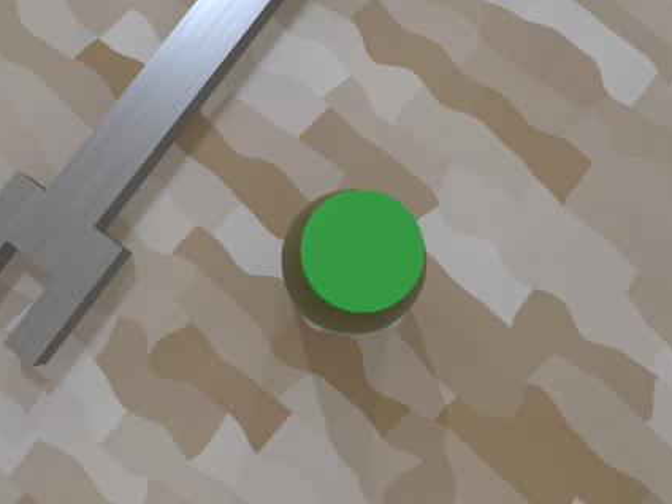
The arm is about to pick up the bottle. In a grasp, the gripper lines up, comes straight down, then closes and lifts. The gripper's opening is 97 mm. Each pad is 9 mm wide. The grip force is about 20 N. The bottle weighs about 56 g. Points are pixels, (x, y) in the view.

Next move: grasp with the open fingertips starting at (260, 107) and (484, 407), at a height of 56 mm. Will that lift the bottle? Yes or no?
Yes
